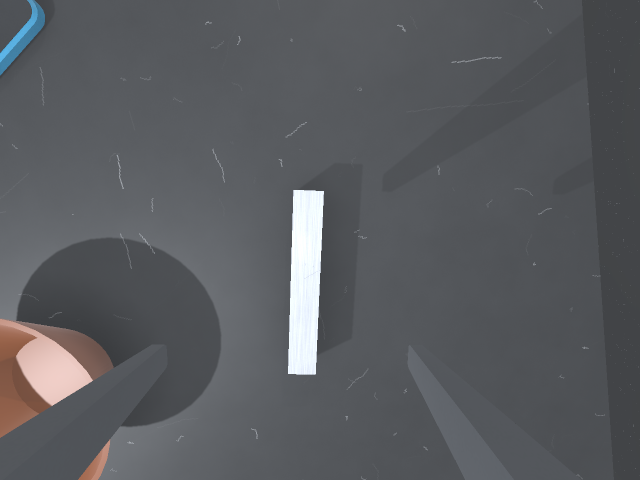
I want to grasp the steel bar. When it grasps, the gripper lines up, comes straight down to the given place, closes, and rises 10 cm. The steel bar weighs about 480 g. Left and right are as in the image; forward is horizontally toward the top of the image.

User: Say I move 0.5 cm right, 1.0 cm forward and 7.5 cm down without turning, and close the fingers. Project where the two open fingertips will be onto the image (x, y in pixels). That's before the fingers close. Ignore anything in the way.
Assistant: (230, 281) and (379, 283)

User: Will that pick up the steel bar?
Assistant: Yes.

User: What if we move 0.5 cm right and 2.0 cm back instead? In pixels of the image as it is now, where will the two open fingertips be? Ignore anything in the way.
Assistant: (182, 396) and (417, 395)

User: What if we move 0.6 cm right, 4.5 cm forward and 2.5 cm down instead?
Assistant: (199, 242) and (407, 244)

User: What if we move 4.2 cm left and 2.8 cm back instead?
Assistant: (75, 414) and (313, 413)
